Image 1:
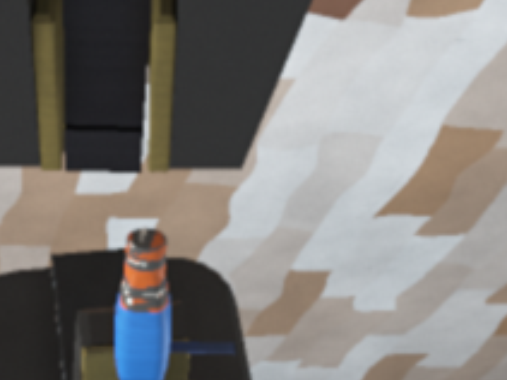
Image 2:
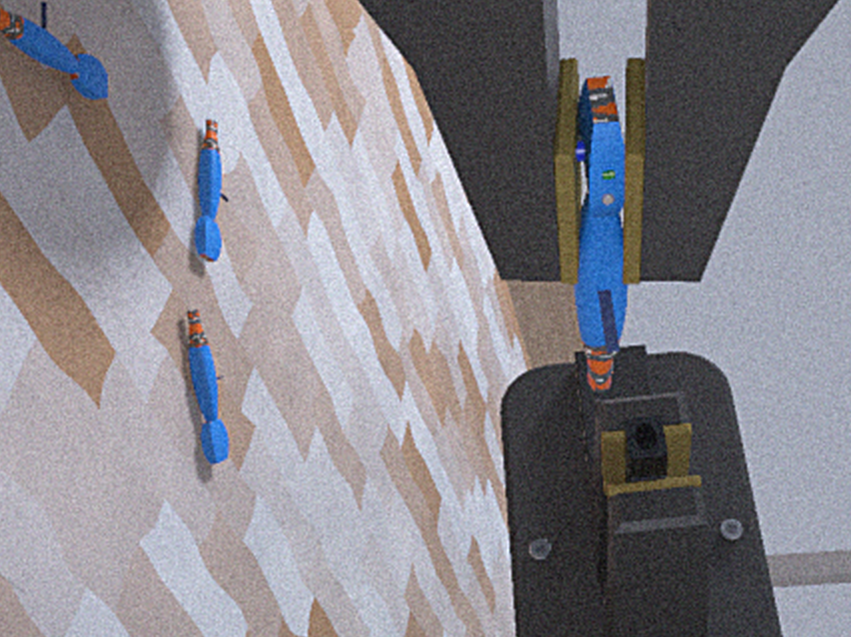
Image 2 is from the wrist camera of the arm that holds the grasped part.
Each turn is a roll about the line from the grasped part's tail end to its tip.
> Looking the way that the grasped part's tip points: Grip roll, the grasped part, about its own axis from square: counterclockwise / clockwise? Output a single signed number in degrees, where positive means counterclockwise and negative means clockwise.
8
